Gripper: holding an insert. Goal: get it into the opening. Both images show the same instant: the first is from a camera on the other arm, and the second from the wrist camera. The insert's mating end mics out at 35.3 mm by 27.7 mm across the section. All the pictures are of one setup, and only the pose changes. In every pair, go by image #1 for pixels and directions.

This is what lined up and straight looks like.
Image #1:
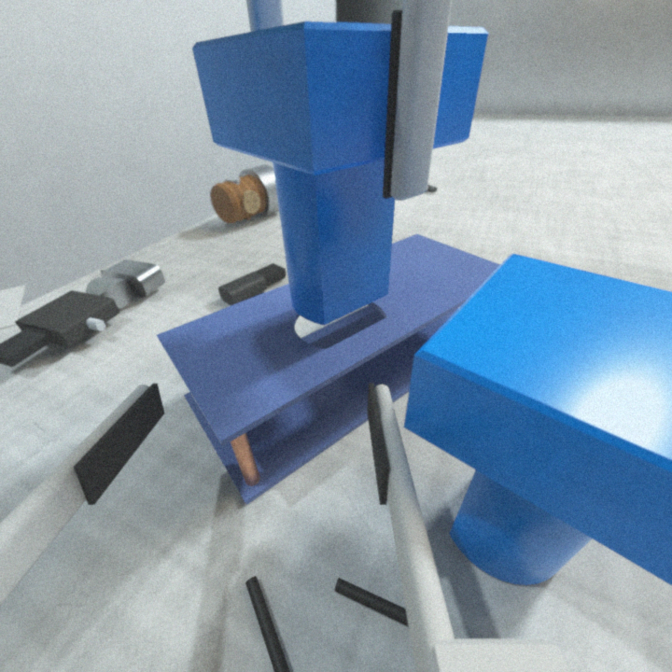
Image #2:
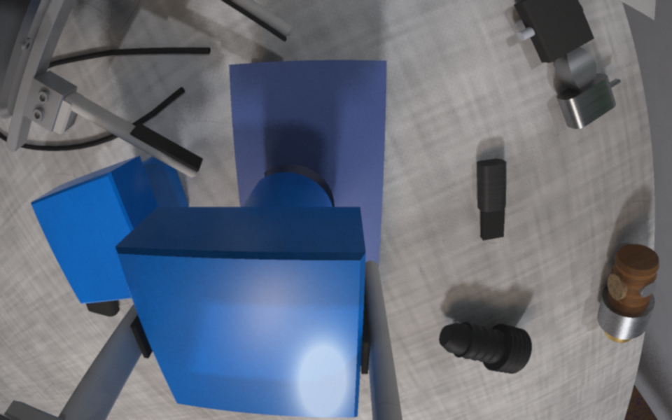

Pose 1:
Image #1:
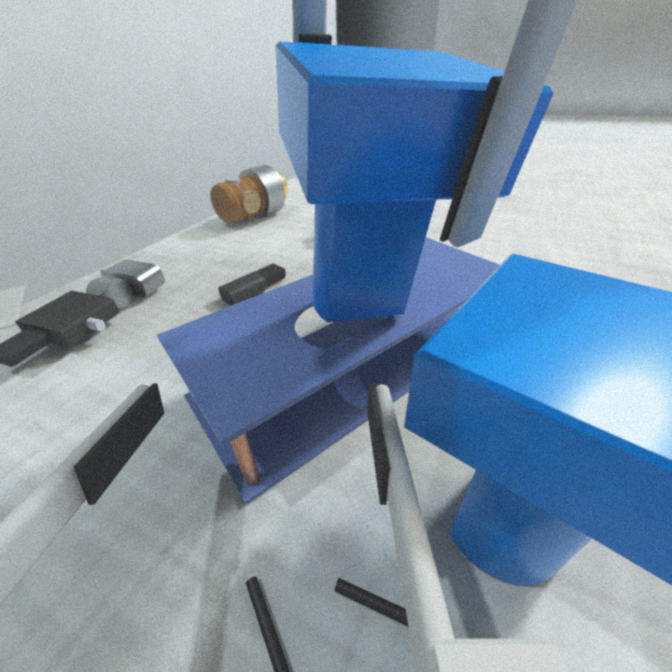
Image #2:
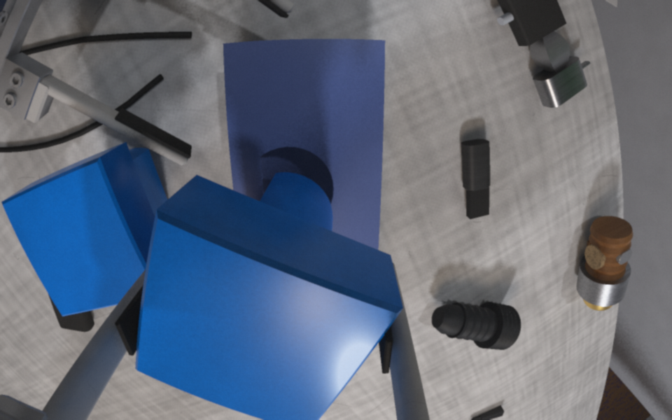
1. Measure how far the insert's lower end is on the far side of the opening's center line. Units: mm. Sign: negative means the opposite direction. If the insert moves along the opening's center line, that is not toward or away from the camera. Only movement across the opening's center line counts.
4
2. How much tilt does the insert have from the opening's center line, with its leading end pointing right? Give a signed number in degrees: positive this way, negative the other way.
-6
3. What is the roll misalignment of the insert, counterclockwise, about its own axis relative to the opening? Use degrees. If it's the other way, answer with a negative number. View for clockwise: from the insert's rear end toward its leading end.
-25
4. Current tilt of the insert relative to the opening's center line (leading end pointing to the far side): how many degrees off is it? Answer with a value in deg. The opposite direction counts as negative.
7
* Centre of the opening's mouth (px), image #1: (340, 320)
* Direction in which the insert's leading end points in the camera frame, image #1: [-0.07, 0.70, 0.71]

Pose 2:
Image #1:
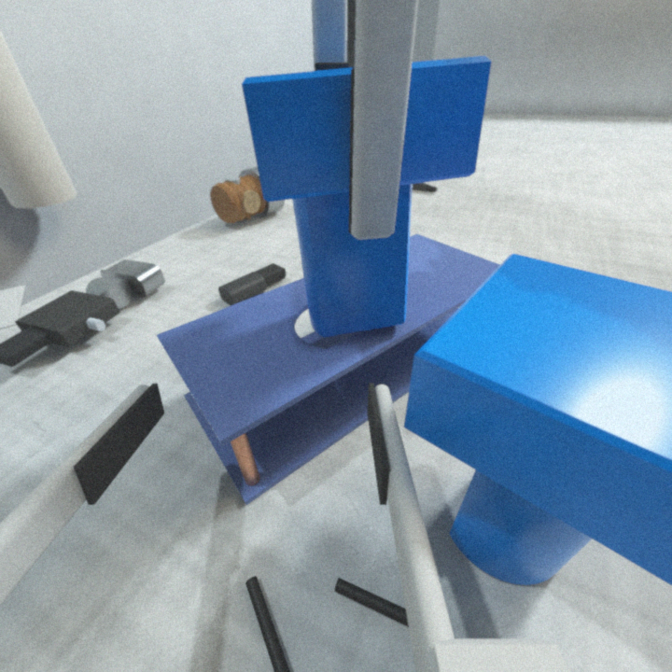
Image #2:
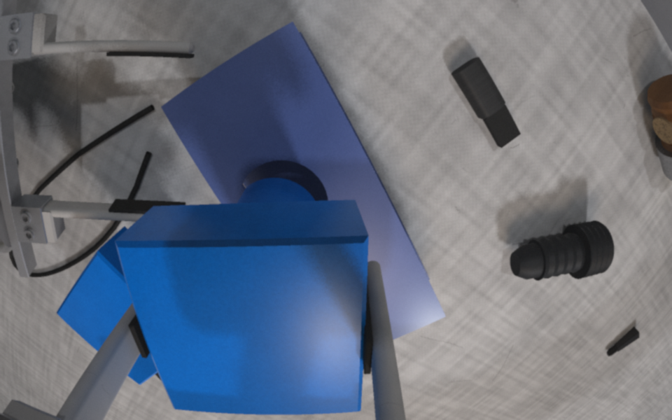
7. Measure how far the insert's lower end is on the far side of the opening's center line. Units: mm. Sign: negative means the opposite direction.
-2
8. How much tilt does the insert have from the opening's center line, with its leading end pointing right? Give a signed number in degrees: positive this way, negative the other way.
3
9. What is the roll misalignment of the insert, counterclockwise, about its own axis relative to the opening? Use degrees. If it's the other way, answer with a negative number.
-28
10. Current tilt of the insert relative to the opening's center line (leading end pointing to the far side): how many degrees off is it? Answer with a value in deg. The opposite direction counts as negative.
-3
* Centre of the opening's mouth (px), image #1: (340, 320)
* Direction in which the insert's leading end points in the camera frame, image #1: [0.08, 0.81, 0.58]

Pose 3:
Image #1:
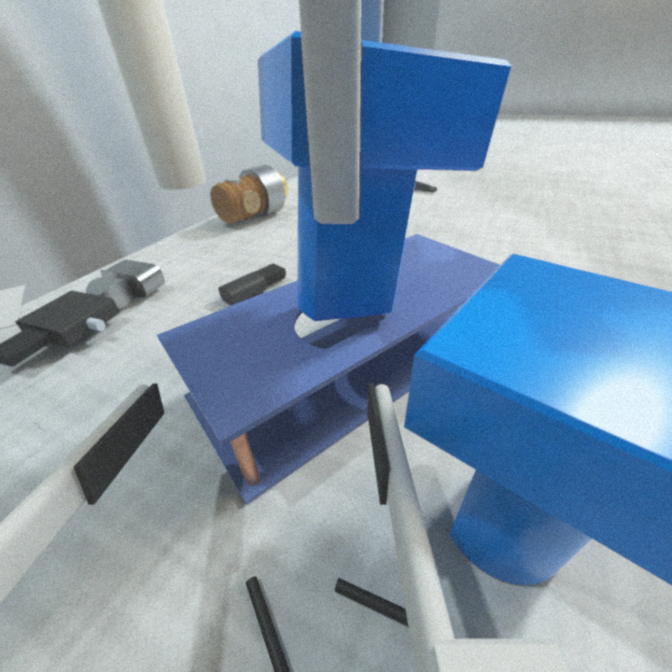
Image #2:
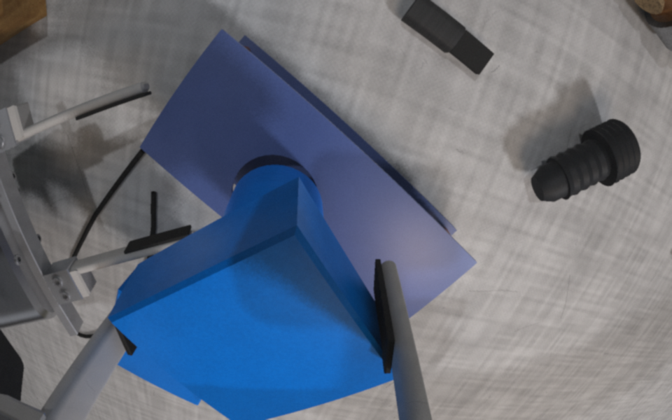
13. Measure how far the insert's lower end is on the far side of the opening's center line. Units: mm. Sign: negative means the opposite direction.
2
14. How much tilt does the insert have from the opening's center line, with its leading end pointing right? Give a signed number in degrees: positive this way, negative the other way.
-6
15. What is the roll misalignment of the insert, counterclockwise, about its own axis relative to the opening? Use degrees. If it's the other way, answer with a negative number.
-21
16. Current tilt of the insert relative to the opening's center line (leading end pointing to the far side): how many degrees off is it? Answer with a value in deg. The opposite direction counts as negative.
-4
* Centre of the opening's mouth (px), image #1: (340, 320)
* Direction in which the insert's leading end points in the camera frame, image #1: [-0.07, 0.83, 0.56]

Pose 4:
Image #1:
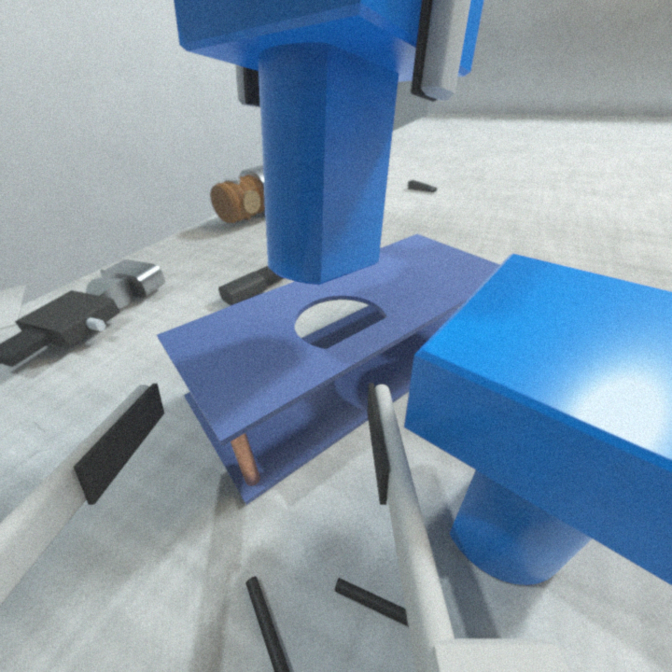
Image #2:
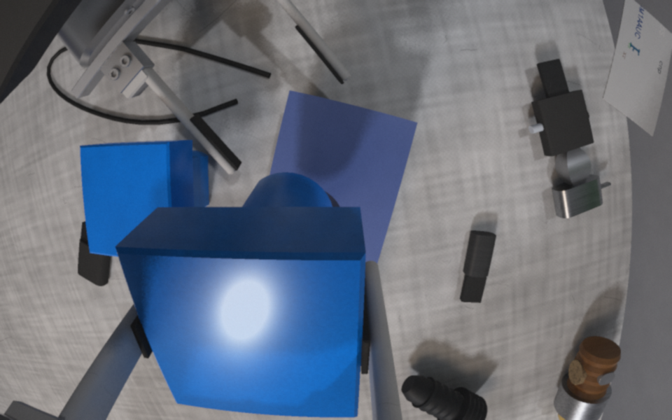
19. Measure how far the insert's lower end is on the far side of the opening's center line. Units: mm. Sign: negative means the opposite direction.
-10
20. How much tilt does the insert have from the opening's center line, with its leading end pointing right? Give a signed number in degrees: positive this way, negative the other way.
-5
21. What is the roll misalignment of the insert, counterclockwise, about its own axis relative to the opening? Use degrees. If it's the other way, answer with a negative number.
14
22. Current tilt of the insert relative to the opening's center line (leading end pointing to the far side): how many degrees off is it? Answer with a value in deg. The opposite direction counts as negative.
-10
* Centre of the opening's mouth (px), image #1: (340, 320)
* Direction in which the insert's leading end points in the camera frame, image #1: [-0.05, 0.88, 0.47]

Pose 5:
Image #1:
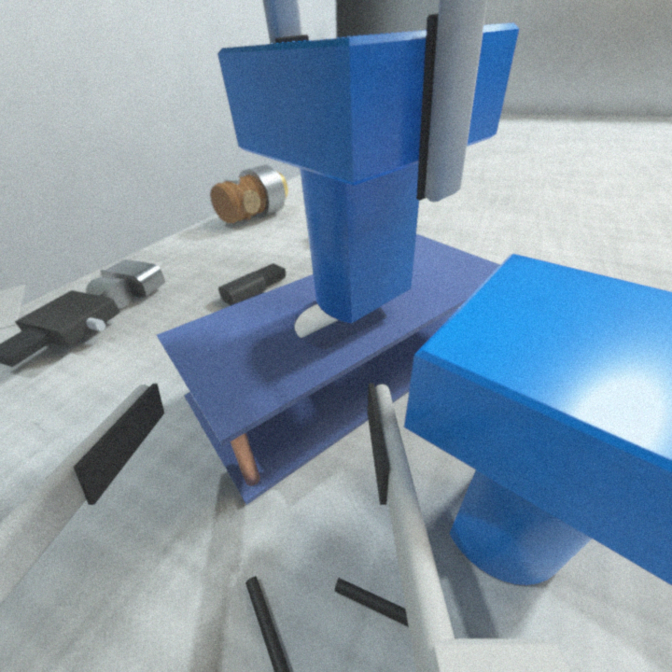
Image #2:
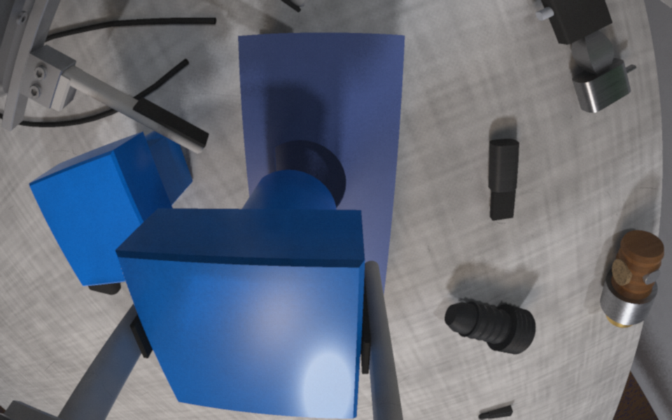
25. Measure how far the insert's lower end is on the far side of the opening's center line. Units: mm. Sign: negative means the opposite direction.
3
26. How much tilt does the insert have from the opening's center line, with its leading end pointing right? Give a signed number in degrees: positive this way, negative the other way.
2
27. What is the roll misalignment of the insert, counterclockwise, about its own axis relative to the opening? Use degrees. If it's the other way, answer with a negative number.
1
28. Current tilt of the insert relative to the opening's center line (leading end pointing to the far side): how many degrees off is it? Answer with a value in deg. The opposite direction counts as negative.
3
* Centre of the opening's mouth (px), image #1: (340, 320)
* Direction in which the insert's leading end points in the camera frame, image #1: [0.06, 0.75, 0.66]
